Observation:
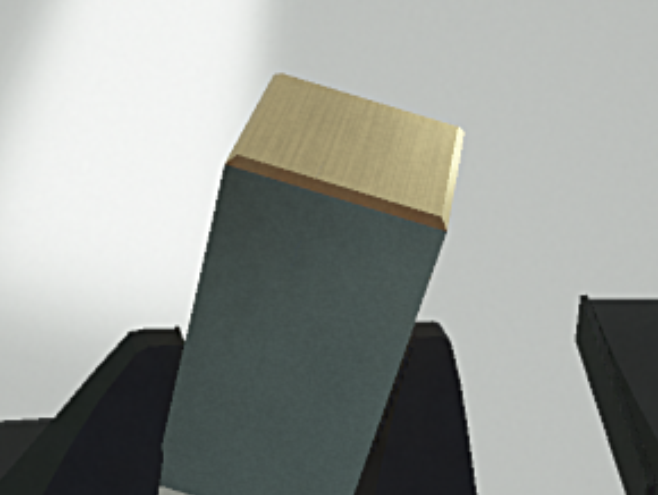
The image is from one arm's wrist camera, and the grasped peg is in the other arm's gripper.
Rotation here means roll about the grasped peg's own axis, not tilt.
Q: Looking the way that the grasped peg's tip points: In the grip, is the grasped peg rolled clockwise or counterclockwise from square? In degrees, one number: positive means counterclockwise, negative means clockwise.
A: 30

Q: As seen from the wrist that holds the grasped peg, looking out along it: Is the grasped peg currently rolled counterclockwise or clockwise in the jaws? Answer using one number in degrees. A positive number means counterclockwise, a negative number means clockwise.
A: 30

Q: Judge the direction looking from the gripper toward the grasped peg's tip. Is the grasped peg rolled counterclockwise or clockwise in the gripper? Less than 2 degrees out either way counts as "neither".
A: counterclockwise
